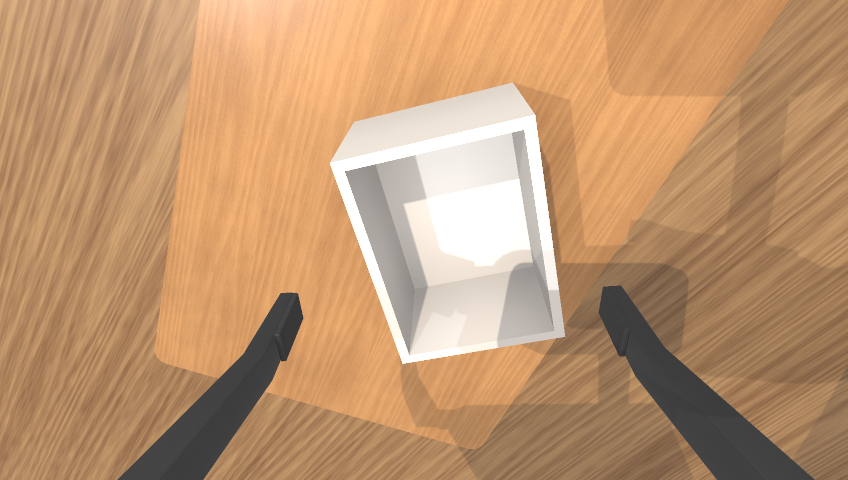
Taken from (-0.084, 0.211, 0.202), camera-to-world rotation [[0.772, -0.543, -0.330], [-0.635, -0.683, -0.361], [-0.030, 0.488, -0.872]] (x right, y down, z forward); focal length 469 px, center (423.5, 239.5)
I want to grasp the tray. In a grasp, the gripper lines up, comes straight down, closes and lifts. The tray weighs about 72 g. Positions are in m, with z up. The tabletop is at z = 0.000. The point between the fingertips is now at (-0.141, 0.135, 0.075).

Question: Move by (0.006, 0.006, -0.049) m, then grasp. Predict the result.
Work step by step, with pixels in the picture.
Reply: Open fingertips: (329, 219) and (570, 212)
Their height above the table: 0.026 m
Way in: clear.
The fingers overlap it by 0.026 m from their tips.
Width at the pads: 0.071 m
Once gripped, the pads press on it about 10° from head-on.
Weight: about 72 g
Center of mass: (456, 221), 0.006 m horizontally from the middle of where it's gripped
The pads can hold that.
Answer: It's held firmly, and lifts cleanly.

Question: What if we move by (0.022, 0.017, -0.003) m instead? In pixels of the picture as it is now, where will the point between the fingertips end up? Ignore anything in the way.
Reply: (468, 226)

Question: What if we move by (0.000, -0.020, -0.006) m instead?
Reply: (482, 328)
